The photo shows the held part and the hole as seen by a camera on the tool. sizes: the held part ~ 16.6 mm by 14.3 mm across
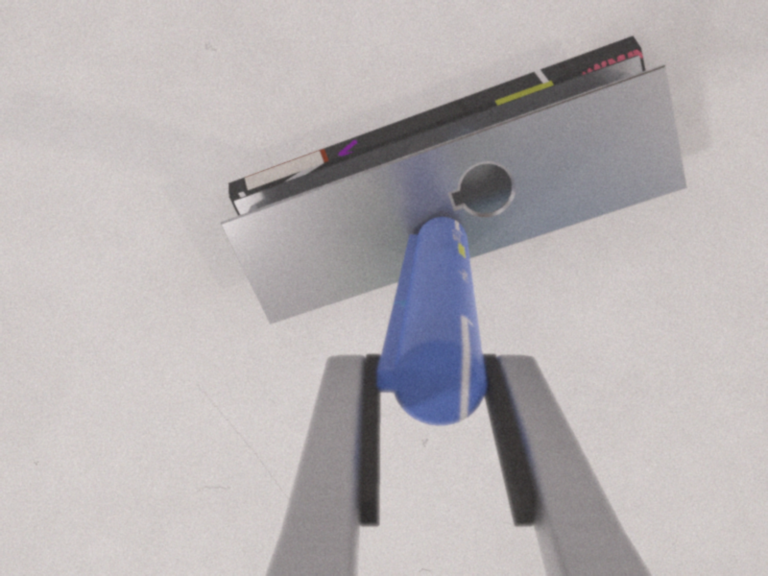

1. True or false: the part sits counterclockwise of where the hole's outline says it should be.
False.
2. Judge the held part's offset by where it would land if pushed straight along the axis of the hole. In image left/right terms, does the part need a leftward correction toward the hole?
No
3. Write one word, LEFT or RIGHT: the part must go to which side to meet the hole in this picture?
RIGHT
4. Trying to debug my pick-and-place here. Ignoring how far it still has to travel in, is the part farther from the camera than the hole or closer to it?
Farther
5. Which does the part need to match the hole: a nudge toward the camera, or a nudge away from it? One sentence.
It needs a nudge toward the camera.
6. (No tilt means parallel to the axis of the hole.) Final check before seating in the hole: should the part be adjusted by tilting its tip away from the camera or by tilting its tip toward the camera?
It should be adjusted by tilting its tip 9.5° toward the camera.
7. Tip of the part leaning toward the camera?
No
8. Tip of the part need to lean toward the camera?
Yes
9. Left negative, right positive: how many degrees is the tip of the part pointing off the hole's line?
1.9°
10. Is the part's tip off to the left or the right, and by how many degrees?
The right, 1.9°
